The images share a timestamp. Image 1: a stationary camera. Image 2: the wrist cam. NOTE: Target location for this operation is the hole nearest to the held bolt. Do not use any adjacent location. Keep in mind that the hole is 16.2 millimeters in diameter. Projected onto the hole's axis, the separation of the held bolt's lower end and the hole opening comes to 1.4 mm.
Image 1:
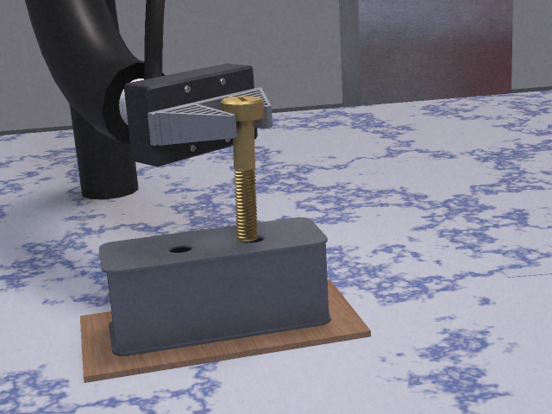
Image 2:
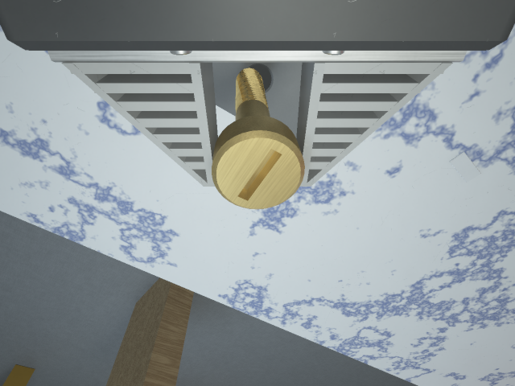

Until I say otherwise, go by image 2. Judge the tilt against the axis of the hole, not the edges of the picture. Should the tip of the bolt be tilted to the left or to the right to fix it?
The tip should be tilted to the right.
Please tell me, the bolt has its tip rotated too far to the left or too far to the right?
Too far to the left.
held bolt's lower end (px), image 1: [247, 239]
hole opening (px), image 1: [252, 238]
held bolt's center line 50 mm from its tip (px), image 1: [244, 172]
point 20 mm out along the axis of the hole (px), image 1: [250, 212]
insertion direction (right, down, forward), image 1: [0.06, 0.95, 0.30]
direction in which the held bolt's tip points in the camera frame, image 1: [0.03, 0.96, 0.26]
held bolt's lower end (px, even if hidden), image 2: [249, 81]
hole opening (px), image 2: [258, 79]
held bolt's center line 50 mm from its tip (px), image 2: [252, 113]
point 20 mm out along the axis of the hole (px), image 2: [258, 90]
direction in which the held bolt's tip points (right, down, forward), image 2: [-0.05, -0.61, 0.79]
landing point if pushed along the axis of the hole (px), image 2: [249, 80]
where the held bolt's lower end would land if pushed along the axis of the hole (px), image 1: [247, 240]
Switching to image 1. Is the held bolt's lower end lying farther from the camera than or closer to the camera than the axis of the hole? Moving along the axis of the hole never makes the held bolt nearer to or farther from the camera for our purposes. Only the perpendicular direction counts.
closer
